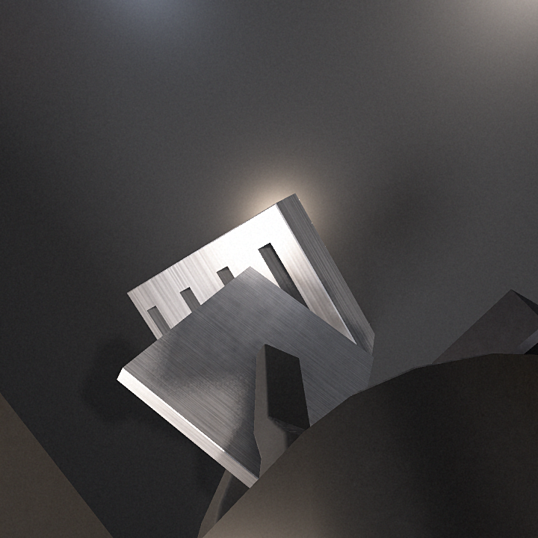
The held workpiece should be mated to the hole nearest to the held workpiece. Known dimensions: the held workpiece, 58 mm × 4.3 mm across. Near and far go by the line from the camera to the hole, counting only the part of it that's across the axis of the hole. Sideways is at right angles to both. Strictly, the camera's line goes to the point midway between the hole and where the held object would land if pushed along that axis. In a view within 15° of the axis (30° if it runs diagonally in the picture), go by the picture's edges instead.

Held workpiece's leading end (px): (307, 314)
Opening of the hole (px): (300, 308)
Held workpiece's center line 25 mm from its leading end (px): (287, 347)
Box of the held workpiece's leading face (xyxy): [245, 265, 373, 364]
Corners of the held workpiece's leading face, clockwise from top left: (250, 265), (373, 357), (366, 364), (245, 273)
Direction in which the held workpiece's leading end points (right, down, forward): [0.36, -0.33, 0.87]
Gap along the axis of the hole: 10.3 mm
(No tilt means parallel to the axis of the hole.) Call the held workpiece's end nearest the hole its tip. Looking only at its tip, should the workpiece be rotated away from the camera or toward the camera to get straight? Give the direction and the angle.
Away from the camera, 2°
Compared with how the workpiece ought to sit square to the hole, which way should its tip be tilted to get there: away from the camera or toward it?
Away from the camera
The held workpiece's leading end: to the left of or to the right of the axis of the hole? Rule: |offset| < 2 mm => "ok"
Right
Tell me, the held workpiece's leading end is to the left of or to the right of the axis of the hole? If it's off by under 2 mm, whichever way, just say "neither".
Right
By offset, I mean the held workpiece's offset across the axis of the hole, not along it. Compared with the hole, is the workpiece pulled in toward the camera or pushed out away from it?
Pulled in
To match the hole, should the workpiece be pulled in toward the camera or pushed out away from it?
Pushed out
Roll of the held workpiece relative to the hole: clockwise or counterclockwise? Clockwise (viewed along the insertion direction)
Counterclockwise
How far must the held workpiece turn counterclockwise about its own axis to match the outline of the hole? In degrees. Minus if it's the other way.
-26
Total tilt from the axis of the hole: 3°
